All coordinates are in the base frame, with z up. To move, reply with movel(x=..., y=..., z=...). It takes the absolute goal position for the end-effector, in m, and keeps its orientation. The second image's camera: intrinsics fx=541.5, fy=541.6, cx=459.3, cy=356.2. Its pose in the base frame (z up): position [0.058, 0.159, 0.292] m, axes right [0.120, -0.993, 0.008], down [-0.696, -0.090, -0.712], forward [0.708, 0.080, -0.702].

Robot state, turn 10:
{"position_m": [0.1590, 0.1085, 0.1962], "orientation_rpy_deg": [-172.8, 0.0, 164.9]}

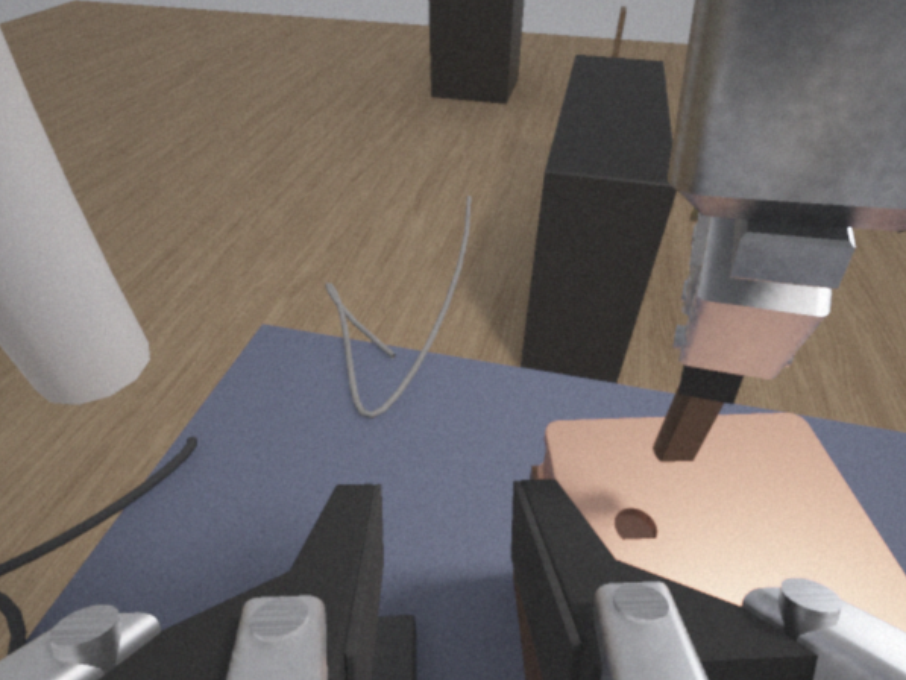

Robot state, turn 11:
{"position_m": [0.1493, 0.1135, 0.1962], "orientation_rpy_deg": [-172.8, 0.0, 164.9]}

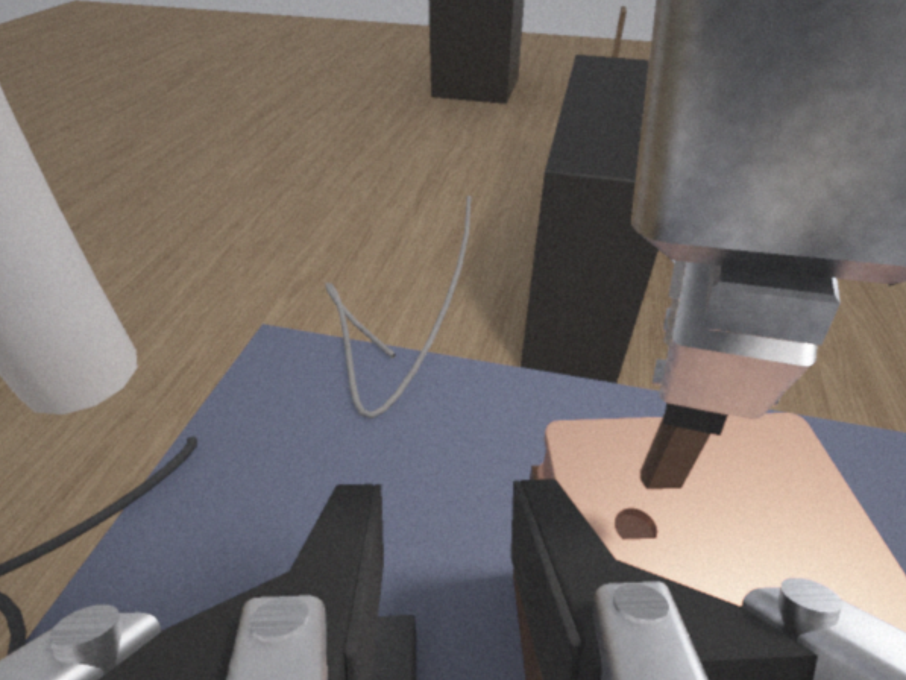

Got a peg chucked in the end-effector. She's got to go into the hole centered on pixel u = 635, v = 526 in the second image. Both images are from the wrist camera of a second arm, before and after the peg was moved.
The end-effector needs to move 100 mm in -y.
movel(x=0.1493, y=0.0135, z=0.1962)
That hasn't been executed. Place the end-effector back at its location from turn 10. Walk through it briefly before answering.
Now at [0.1493, 0.1135, 0.1962]
Move by [0.0097, -0.0050, 0.0000]
x: 0.1493 + 0.0097 = 0.1590
y: 0.1135 - 0.0050 = 0.1085
z: 0.1962 + 0.0000 = 0.1962
Final answer: movel(x=0.1590, y=0.1085, z=0.1962)
